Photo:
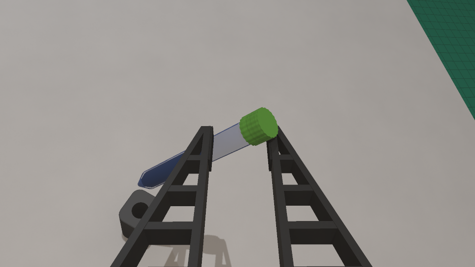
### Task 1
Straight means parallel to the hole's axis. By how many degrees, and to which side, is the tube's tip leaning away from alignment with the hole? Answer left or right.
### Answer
33 degrees, left

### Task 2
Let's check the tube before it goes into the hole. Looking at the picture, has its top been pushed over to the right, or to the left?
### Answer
Right

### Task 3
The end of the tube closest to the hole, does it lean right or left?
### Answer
It leans left.
